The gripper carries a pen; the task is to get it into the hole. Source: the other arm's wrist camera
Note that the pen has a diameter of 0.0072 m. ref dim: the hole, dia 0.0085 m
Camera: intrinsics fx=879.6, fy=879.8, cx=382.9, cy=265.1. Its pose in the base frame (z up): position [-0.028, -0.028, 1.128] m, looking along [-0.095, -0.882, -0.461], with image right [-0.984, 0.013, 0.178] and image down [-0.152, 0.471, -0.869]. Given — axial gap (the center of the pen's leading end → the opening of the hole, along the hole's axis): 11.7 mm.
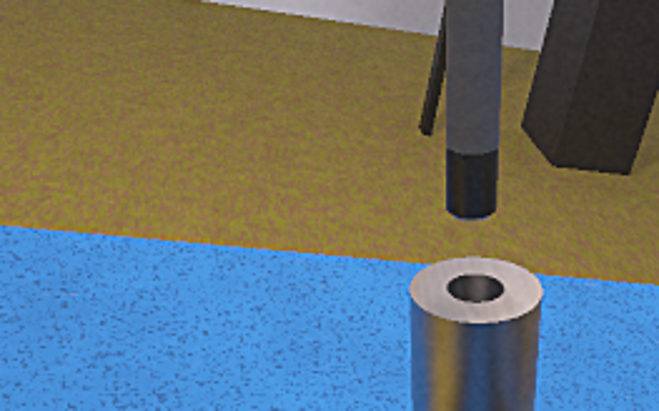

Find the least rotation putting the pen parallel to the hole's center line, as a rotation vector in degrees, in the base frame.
[3, 0, -1]
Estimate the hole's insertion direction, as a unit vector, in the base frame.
[-0.21, 0.00, -0.98]
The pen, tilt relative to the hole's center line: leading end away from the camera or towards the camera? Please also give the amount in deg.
away, 4°
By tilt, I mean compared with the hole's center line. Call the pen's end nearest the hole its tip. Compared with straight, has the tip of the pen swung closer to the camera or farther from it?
farther
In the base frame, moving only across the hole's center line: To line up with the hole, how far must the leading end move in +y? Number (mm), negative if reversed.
+0.7
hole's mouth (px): (475, 287)
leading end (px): (471, 212)
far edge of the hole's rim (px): (475, 274)
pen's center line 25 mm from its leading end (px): (474, 37)
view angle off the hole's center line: 60°
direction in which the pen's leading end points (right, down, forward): [0.04, 0.85, 0.53]
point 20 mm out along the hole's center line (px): (478, 159)
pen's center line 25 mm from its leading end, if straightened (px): (474, 34)
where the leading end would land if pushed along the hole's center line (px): (469, 285)
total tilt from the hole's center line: 4°
